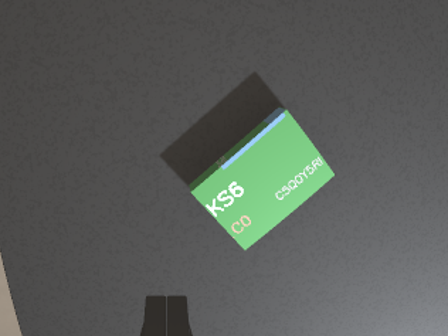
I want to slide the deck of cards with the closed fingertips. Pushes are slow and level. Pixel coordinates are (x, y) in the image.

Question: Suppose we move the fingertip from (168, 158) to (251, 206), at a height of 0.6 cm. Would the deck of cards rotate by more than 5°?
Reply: Yes

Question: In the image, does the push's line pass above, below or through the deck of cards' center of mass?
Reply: Below it

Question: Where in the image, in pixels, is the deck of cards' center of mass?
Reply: (263, 179)

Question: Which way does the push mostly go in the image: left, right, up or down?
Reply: right
